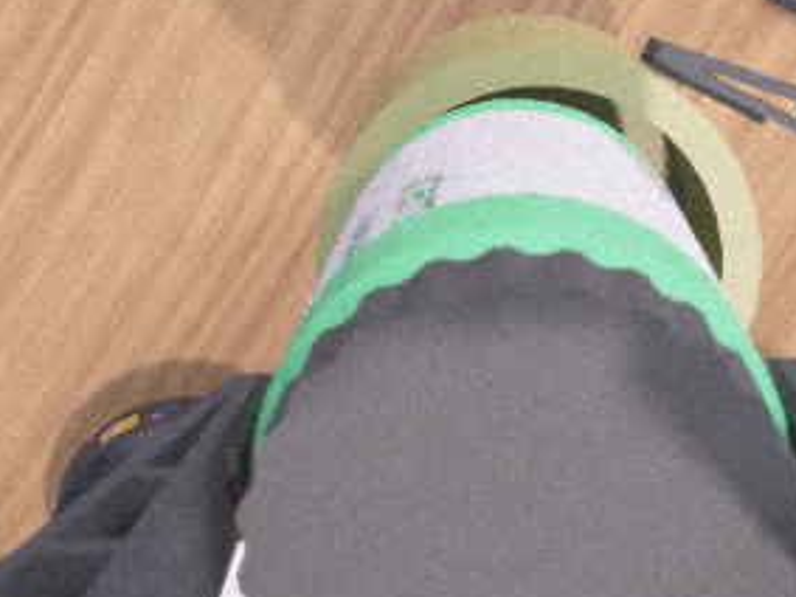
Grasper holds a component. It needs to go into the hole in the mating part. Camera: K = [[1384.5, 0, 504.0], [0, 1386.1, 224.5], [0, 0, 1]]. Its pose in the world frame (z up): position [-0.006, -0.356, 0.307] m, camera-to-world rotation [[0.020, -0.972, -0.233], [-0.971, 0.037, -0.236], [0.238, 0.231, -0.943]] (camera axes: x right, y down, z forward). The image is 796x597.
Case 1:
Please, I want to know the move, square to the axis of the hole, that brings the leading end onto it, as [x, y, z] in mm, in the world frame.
[-0.7, -3.5, 0.7]
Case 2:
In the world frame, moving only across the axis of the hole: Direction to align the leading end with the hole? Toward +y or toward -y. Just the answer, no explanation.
-y
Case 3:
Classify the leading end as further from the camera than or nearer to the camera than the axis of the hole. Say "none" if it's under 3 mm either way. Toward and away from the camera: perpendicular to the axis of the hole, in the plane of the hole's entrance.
none
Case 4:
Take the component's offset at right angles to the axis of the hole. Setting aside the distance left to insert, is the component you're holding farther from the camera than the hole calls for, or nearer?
Nearer
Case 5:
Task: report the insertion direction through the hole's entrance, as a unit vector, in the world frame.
[0.00, -0.21, -0.98]
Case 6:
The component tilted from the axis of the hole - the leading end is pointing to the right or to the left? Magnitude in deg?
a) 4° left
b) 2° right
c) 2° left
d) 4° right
b
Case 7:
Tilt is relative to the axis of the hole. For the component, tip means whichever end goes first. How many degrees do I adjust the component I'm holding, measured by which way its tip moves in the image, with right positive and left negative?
-2°
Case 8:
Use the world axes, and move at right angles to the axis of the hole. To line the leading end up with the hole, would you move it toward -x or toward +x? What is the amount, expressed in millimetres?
0.7 mm -x
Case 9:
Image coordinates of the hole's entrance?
(539, 269)
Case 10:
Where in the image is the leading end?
(515, 265)
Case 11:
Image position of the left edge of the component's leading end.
(362, 290)
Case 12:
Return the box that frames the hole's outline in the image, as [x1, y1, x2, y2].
[354, 86, 721, 441]
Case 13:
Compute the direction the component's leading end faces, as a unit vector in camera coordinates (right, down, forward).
[0.00, -0.23, 0.97]
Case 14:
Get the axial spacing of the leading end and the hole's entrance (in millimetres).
0.8
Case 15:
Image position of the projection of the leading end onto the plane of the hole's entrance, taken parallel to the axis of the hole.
(514, 264)
